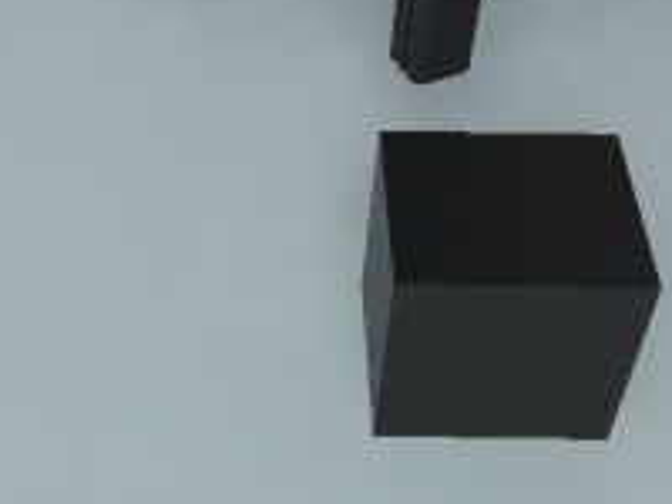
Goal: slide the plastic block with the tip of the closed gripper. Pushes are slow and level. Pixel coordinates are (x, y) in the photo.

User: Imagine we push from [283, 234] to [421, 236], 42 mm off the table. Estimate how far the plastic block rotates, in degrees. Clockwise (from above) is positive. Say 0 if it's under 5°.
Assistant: 0

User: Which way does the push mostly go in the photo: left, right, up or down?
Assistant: right
